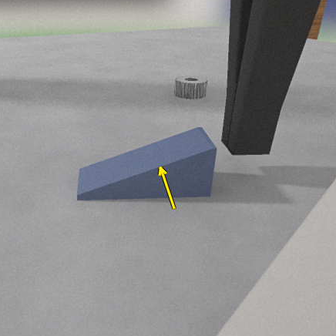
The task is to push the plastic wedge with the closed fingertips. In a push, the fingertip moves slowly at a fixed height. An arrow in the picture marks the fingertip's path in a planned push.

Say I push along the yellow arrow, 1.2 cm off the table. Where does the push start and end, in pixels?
From [174, 208] to [160, 168]

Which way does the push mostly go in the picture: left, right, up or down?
up

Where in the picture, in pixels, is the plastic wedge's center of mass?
[158, 168]

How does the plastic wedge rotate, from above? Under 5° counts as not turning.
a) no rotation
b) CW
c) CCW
a
